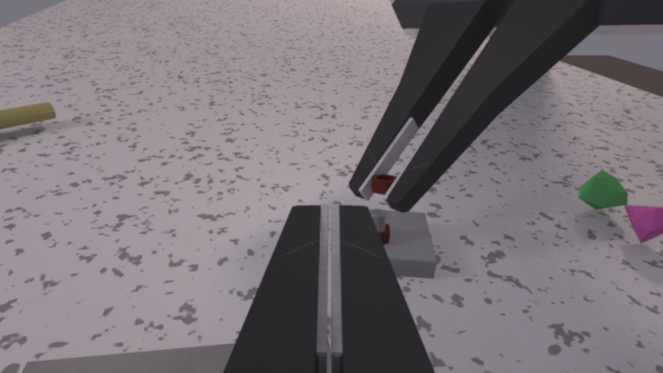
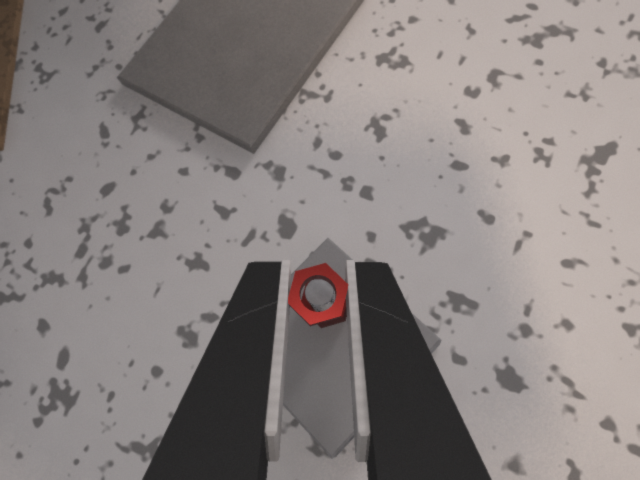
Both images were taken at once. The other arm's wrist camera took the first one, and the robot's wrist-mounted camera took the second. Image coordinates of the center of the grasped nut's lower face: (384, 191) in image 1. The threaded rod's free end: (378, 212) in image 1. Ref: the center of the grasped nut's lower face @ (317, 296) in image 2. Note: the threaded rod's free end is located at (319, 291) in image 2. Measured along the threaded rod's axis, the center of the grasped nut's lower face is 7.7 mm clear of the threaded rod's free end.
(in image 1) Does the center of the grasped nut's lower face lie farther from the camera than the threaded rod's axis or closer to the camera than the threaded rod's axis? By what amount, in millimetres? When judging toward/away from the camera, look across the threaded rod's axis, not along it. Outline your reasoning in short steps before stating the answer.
Image 1: bottom at (384, 191), threaded rod at (378, 212)
Image 2: bottom at (317, 296), threaded rod at (319, 291)
Let g be the gap along the axis, d the offset away from image 1's camera, and s the offset to the right in image 1
s ≈ 1.1 mm
In image 1 it looks 8.1 mm out along the axis: 0.86 g + 0.51 d = 8.1
In image 2 it looks -0.7 mm out along the axis: 0.29 g - 0.95 d - 0.11 s = -0.7
Solving: g = 7.7 mm, d = 3.0 mm
=> Farther, 3.0 mm
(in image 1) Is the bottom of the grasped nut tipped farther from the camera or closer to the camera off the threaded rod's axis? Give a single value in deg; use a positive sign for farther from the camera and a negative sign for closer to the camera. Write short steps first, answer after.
If it were straight, the grasped nut would be seen about 62° from end-on
It's seen about 73° from end-on
Its tail end leans 73 - 62 = 11° farther from the camera, so its bottom points closer to the camera
=> -11
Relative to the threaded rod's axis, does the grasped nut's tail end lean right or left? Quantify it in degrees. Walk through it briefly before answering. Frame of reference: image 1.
Bottom at (384, 191)
10 mm back along its center line: (386, 164)
If it were straight, that would be at (387, 166)
The difference has a component of 1.3 px left
At about 2.81 px/mm, that's 1.3 / 2.81 = 0.5 mm
Its tail end leans asin(0.5 / 10) = 3° that way, so its bottom points right
=> Left, 3 degrees
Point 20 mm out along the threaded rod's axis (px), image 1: (384, 163)
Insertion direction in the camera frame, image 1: [-0.05, 0.88, 0.47]
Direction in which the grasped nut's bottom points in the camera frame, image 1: [-0.03, 0.96, 0.29]
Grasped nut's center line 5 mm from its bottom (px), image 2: (317, 293)
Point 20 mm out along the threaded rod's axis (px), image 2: (300, 261)
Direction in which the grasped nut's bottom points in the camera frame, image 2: [0.00, 0.22, 0.98]
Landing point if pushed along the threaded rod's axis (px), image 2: (324, 305)
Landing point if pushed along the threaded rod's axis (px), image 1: (382, 209)
